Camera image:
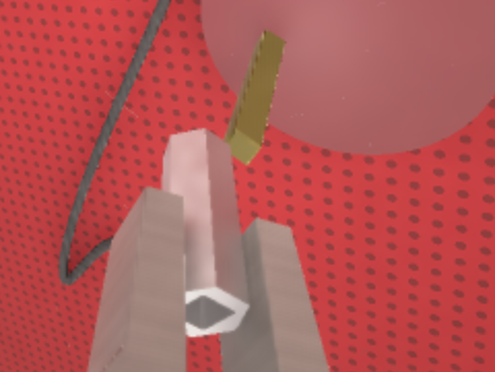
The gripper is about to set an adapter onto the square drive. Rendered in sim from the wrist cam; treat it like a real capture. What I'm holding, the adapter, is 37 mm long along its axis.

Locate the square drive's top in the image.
(240, 149)

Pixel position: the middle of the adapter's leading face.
(196, 151)

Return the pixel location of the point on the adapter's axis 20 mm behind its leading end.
(199, 226)

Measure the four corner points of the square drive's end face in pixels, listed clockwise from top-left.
(234, 133), (258, 148), (245, 165), (222, 149)

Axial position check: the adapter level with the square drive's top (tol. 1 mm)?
No

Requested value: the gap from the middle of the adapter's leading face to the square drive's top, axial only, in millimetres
11

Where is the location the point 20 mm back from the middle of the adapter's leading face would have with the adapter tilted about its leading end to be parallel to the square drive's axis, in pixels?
(171, 213)

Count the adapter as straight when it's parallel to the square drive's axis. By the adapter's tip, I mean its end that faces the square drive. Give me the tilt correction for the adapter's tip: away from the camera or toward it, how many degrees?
Away from the camera, 4°

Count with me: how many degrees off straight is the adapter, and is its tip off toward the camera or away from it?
4 degrees, toward the camera.

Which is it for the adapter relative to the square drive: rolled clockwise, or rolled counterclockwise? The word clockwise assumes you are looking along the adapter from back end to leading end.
Clockwise

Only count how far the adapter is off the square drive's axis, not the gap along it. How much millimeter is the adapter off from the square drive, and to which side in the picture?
12 mm to the left

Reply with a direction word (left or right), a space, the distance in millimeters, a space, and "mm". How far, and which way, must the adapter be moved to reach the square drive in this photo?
right 12 mm

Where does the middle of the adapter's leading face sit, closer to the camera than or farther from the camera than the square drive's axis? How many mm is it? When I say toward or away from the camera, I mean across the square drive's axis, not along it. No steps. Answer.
3 mm closer

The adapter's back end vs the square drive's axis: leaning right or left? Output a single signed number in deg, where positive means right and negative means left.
+21

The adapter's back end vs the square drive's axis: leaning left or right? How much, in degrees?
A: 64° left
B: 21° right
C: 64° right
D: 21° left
B
